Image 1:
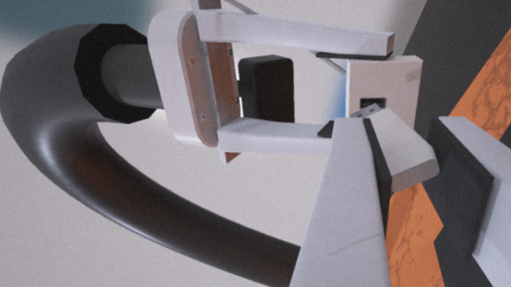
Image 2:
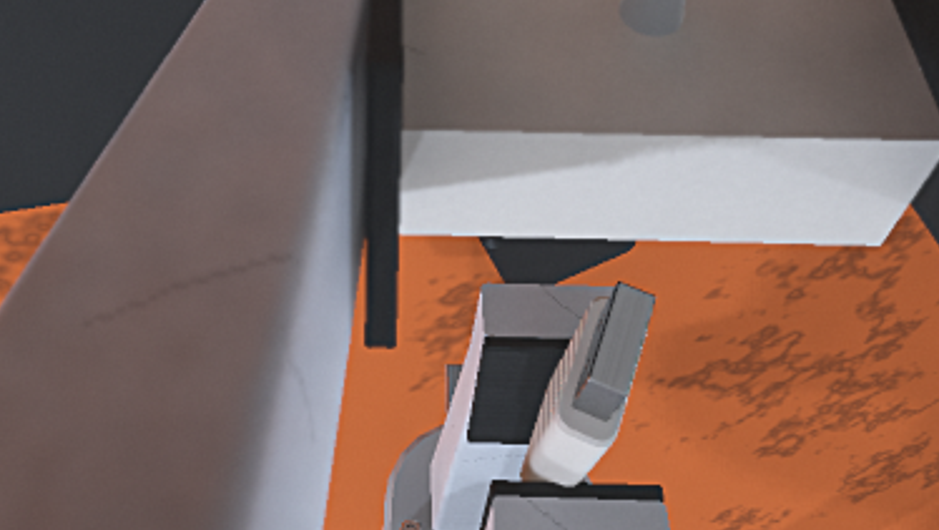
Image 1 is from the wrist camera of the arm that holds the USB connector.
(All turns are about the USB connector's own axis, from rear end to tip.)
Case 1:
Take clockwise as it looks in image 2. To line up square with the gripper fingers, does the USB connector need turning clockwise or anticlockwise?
Anticlockwise
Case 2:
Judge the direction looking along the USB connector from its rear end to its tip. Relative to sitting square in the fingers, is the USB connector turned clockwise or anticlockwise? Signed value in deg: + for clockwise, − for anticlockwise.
-22
